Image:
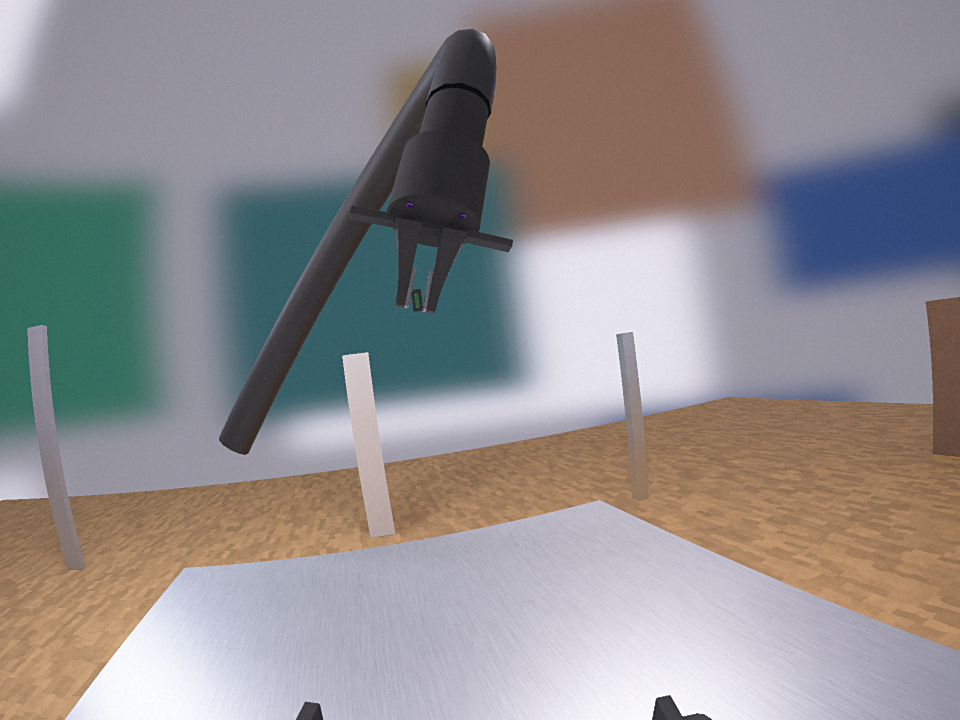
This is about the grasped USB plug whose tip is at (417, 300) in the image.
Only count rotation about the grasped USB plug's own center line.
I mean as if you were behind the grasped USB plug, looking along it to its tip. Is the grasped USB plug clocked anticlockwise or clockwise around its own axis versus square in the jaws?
Clockwise
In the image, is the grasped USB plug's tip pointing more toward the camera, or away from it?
Toward
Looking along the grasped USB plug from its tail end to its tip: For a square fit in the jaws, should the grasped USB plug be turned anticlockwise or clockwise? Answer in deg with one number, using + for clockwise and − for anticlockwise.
-18.2
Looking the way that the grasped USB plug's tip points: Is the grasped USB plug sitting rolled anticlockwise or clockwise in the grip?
Clockwise
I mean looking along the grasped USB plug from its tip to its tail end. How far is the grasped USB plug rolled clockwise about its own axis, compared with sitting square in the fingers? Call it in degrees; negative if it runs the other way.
-18.2
